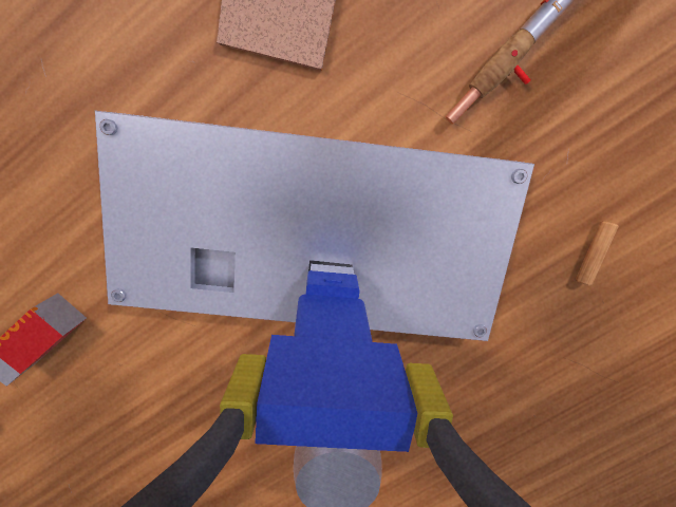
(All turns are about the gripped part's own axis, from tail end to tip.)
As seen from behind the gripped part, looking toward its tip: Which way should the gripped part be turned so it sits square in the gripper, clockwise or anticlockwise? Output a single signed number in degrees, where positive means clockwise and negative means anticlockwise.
-3
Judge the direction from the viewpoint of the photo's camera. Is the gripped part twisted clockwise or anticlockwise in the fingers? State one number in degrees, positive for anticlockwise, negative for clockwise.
-3
